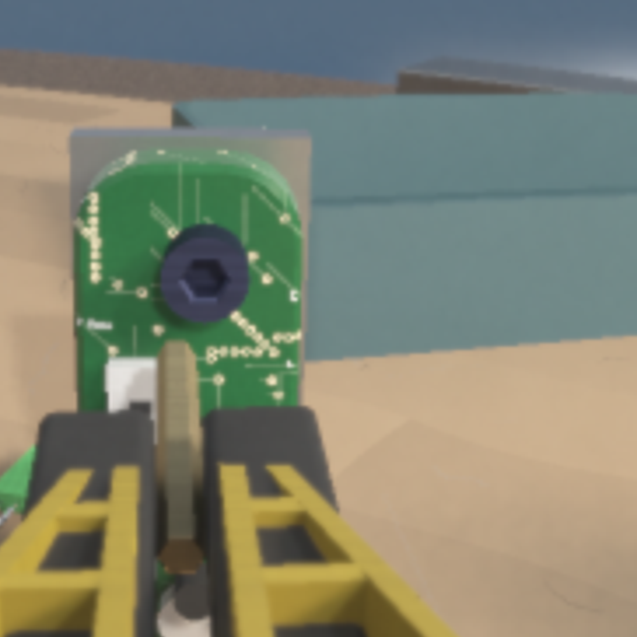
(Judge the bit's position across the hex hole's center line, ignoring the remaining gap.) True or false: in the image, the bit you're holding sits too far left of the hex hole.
True
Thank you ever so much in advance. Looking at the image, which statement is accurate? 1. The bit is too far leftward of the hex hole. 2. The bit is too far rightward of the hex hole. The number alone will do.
1
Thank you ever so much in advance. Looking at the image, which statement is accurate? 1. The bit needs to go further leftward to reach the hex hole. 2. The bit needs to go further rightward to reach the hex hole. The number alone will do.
2
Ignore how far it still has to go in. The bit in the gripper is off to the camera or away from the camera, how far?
Away from the camera, 3.3 mm.
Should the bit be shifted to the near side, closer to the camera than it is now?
Yes
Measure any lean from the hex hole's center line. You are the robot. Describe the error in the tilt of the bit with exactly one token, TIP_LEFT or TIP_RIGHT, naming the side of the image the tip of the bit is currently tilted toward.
TIP_LEFT
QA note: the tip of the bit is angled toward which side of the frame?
Left
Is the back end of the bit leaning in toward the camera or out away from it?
away
